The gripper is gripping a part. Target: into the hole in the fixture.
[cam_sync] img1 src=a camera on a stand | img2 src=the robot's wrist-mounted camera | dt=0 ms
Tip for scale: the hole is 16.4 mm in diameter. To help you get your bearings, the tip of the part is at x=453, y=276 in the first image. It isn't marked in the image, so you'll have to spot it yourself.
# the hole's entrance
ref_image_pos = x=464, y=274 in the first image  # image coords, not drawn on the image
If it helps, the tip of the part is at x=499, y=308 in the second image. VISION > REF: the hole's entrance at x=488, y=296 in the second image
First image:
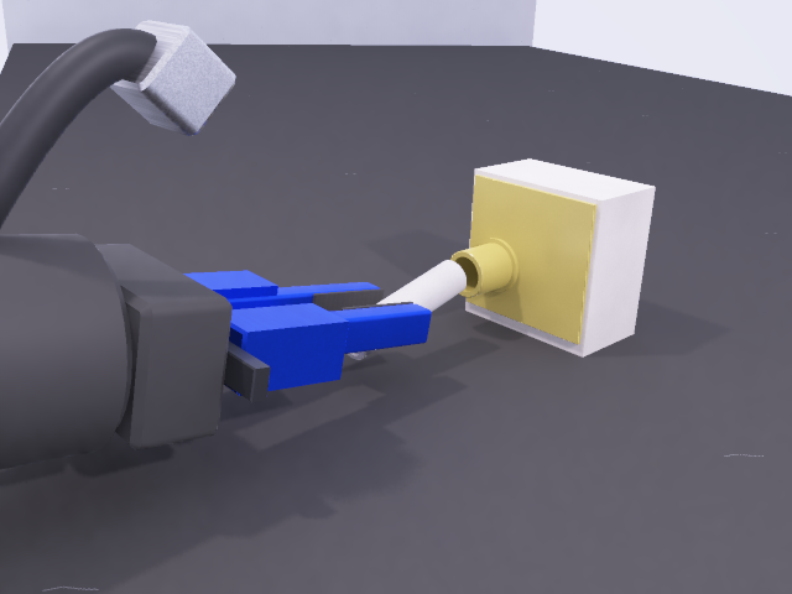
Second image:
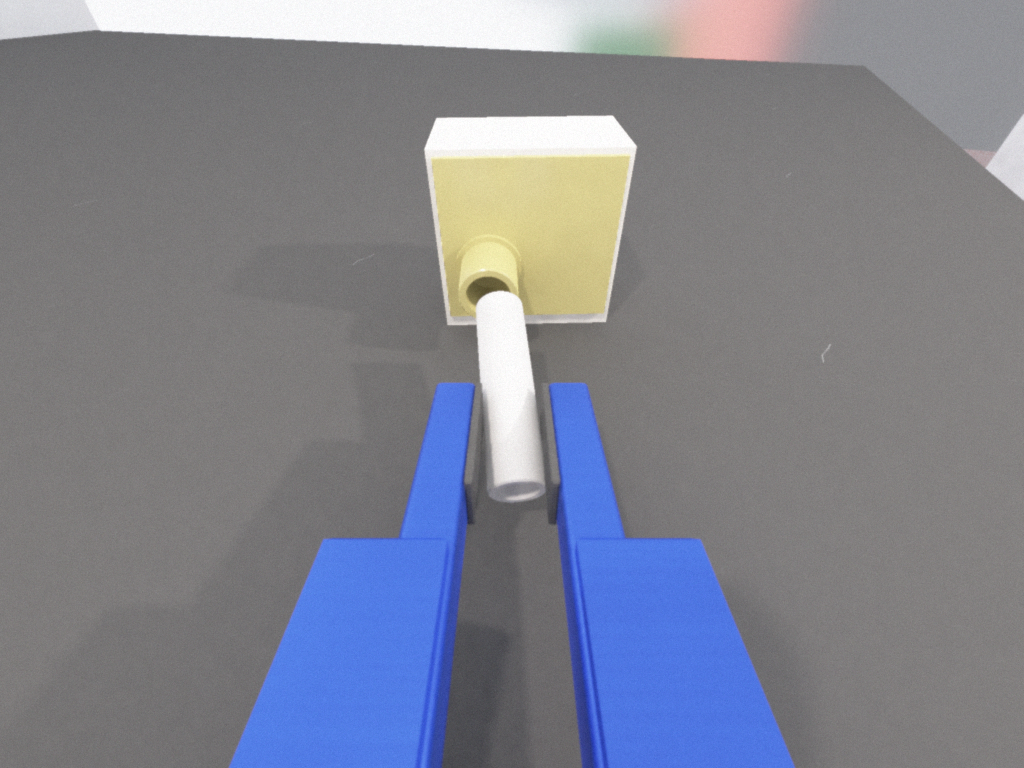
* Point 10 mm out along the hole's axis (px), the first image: x=449, y=279
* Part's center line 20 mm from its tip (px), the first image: x=423, y=295
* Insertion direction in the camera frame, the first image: [0.73, -0.22, 0.65]
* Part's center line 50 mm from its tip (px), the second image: x=513, y=443
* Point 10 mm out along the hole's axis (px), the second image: x=488, y=312
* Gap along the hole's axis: 12 mm
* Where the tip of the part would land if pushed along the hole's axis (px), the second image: x=499, y=289
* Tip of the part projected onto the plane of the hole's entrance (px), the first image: x=471, y=270

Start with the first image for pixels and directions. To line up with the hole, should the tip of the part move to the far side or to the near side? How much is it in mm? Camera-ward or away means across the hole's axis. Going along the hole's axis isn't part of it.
Far side, 5 mm

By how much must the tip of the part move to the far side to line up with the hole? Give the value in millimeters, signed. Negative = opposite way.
5
